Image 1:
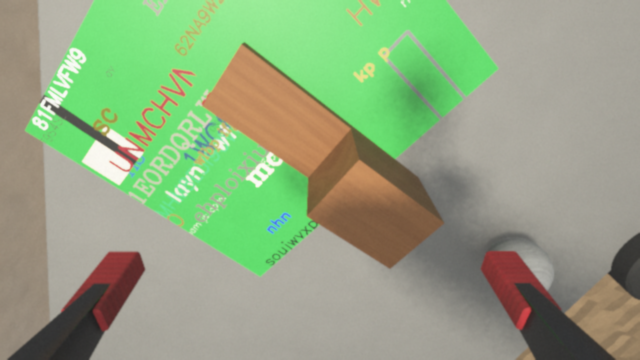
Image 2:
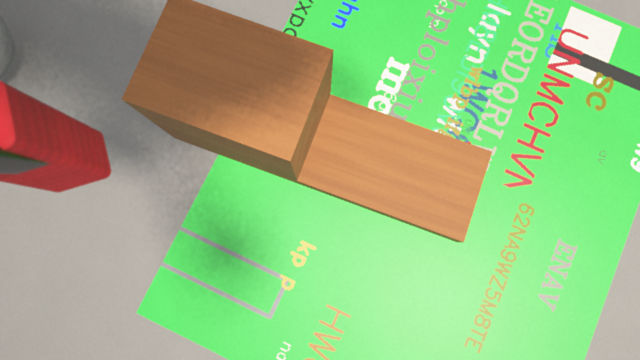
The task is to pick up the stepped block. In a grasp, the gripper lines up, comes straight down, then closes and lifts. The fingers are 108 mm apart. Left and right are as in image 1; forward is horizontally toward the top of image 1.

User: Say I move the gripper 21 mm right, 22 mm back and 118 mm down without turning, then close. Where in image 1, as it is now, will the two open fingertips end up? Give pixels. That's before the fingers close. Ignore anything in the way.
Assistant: (264, 161) and (426, 161)

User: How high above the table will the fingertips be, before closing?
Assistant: 42 mm

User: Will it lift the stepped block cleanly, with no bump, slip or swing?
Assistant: No

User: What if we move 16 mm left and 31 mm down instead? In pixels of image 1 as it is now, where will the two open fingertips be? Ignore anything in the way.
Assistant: (140, 206) and (409, 206)

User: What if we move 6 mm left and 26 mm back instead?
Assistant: (146, 315) and (449, 314)
